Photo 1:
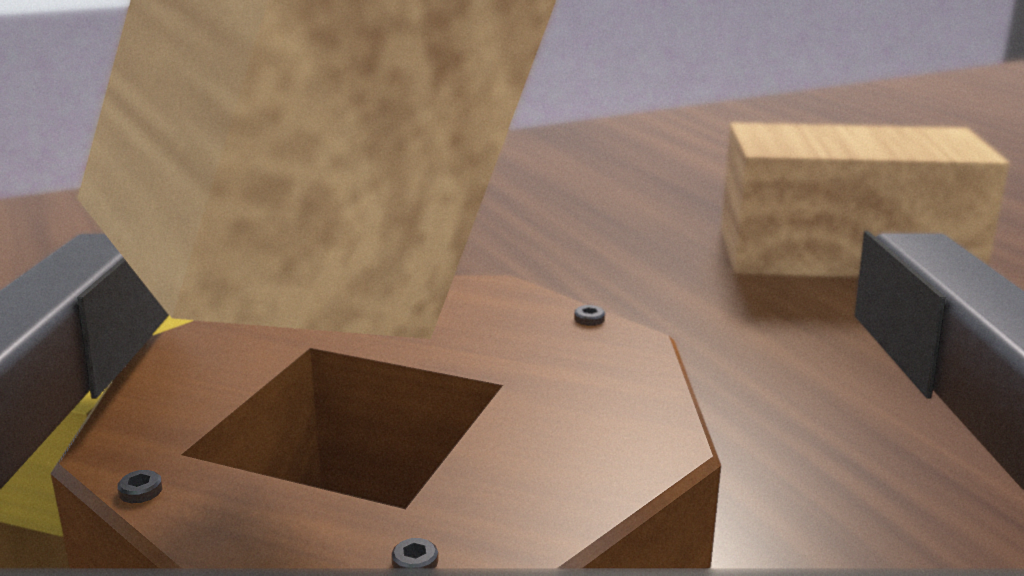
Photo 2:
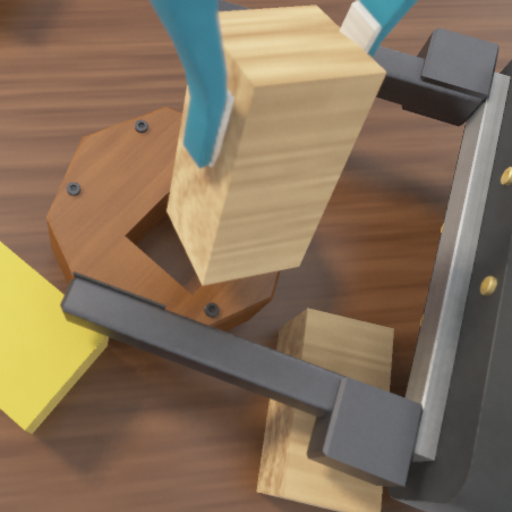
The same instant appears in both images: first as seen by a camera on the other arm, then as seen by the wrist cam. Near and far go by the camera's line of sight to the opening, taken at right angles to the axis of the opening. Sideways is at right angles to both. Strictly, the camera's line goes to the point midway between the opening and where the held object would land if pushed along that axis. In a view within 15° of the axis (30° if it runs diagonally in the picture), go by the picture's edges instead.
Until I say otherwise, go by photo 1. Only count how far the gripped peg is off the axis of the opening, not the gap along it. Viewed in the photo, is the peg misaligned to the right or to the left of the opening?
Left

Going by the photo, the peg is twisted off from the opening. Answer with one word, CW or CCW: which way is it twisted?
CW

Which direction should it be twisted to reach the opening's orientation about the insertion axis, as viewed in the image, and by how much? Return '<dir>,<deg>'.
counterclockwise,33

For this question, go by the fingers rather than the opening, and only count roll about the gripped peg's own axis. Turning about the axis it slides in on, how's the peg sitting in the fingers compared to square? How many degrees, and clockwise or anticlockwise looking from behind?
11 degrees clockwise

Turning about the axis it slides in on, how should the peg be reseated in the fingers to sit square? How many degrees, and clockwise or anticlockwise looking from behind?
11 degrees anticlockwise

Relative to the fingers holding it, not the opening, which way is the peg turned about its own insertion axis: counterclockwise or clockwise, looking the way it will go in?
Clockwise

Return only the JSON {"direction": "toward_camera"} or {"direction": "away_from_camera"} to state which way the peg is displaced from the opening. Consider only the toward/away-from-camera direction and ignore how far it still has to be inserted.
{"direction": "toward_camera"}

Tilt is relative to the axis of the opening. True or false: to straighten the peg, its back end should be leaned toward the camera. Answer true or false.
true

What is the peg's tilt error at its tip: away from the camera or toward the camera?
The tip is off by 4° toward the camera.

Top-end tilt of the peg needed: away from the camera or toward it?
The top end needs tilting 4° toward the camera.

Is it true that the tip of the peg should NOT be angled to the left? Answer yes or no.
yes

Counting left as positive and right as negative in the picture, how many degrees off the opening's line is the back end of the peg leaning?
-21°

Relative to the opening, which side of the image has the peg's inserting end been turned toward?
Left
